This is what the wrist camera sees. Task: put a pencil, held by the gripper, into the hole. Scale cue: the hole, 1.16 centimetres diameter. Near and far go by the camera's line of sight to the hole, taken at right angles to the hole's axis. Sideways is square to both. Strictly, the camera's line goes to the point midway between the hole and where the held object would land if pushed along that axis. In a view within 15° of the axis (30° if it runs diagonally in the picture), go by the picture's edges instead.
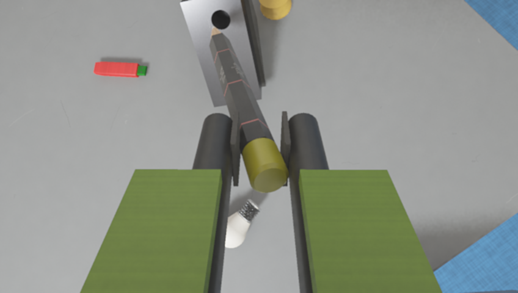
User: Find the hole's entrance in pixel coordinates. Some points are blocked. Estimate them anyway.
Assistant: (220, 19)
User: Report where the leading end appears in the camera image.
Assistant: (213, 27)
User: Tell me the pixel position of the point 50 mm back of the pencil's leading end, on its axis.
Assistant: (225, 60)
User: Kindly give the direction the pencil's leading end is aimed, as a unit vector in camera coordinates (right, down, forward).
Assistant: [-0.21, -0.60, 0.77]
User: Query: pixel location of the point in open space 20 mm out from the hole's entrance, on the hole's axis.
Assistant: (217, 31)
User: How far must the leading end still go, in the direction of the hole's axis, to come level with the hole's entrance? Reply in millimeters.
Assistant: 6 mm
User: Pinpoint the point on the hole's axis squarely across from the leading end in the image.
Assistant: (219, 23)
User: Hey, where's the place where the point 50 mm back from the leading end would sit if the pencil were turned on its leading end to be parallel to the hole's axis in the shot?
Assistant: (201, 63)
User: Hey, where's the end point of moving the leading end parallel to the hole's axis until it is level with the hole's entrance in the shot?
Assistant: (214, 23)
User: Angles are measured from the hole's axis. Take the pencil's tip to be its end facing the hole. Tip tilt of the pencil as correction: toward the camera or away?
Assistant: As correction, the tip should be tilted 6° toward the camera.
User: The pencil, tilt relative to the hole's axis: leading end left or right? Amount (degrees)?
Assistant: left, 12°
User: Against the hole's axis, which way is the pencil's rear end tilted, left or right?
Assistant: right
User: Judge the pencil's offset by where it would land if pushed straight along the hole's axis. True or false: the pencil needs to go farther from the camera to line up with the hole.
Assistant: False
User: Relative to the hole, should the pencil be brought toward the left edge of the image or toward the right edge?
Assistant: It should be brought toward the right edge.
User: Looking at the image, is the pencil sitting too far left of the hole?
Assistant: Yes
